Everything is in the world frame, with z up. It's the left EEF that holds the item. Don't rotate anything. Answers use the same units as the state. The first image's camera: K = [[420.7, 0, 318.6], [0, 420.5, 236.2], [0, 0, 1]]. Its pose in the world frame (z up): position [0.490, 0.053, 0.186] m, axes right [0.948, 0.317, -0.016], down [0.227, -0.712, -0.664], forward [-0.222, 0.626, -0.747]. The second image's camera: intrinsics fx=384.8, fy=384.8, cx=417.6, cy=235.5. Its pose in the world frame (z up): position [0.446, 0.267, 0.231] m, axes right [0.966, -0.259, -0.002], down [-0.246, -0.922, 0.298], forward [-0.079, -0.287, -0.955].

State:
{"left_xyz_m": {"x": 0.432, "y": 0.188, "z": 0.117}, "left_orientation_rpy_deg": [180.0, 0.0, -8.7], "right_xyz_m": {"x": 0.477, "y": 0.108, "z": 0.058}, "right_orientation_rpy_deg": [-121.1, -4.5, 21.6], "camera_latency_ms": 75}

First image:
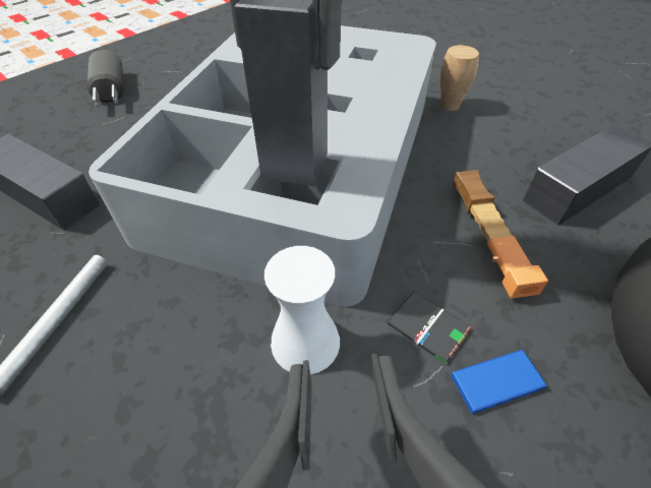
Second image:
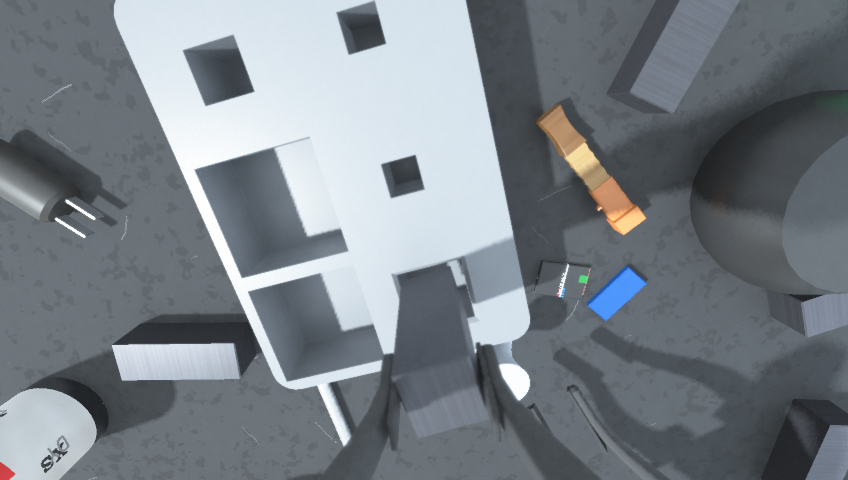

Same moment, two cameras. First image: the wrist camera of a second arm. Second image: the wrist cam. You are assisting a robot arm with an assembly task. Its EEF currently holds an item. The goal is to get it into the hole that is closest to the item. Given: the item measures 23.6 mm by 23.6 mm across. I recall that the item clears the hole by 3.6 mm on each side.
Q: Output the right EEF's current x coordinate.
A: 0.477

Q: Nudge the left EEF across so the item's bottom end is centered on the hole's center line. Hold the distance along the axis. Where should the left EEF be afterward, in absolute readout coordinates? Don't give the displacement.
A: {"x": 0.433, "y": 0.186, "z": 0.117}

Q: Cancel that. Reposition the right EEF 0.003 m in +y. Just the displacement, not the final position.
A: {"x": 0.000, "y": 0.003, "z": 0.000}
